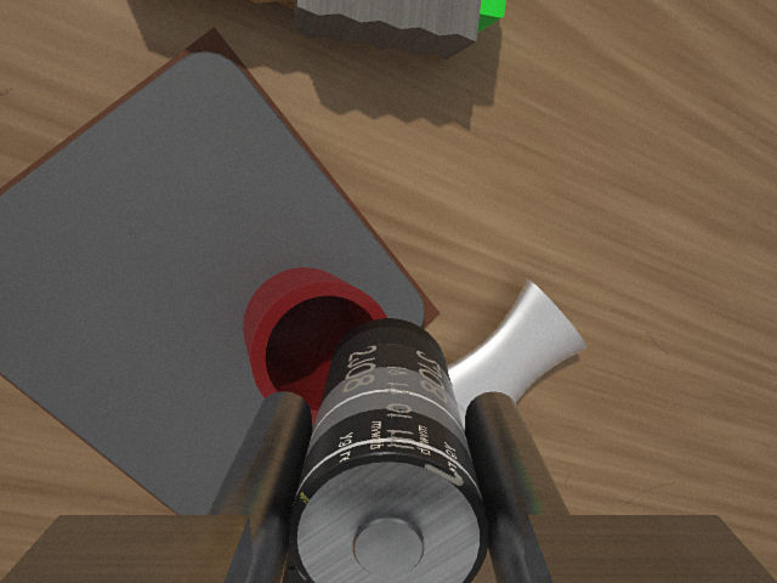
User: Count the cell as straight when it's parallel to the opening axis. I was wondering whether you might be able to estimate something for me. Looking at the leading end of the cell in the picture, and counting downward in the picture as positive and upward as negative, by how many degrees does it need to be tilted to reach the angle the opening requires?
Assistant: +7°
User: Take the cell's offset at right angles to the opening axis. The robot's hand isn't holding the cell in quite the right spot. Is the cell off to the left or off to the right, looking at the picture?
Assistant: It's off to the right.
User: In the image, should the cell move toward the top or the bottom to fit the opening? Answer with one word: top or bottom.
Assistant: top
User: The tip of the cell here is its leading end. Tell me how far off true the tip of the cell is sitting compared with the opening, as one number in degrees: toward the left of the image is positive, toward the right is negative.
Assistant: -19°
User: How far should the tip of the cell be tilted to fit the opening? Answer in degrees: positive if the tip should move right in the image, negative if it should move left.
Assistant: -19°
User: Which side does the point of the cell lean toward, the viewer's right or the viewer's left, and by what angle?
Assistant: The viewer's right, 19°
